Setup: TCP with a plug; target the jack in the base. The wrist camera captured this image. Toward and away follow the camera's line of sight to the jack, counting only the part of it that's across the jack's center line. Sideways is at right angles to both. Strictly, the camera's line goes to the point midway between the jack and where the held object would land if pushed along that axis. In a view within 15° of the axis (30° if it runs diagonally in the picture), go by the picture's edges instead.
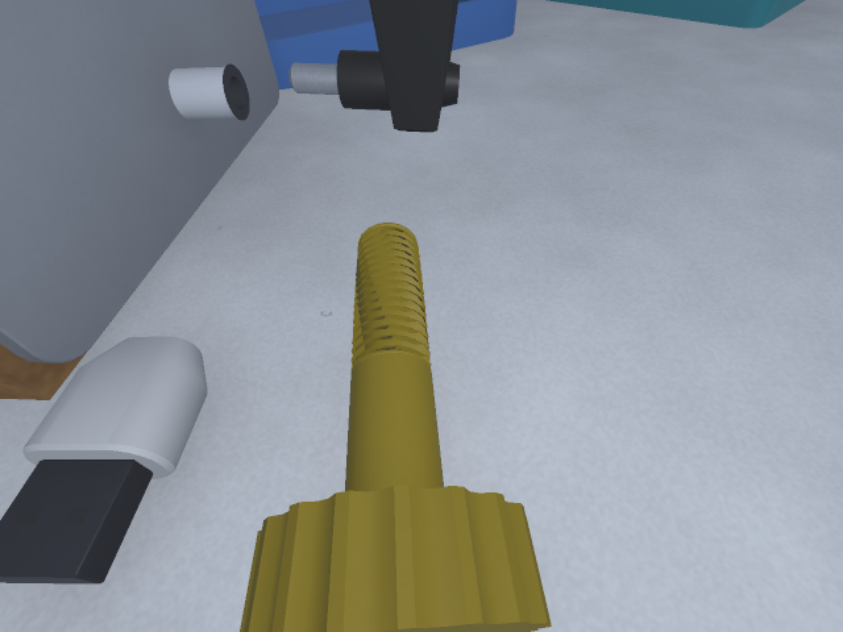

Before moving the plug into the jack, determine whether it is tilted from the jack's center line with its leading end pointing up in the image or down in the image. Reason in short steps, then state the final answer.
Leading end at (292, 78)
30 mm back along its center line: (435, 83)
If it were straight, that would be at (436, 73)
The difference has a component of 10.8 px down in the image
At about 5.73 px/mm, that's 10.8 / 5.73 = 1.9 mm
Its back end leans asin(1.9 / 30) = 4° that way, so its leading end points up in the image
So: up
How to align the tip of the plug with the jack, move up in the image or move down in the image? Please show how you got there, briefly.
Leading end at (292, 78), jack at (237, 93)
Gap along the axis ≈ 13.4 mm
Pushed straight in, it lands at (231, 80)
Its miss has a component of 13.4 px up in the image
Scale that way ≈ 5.52 px/mm
Offset = 13.4 / 5.52 = 2.4 mm
So: down
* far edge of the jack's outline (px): (243, 92)
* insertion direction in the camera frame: [-1.00, -0.02, 0.08]
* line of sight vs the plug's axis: 68°
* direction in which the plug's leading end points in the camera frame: [-0.99, -0.08, 0.07]
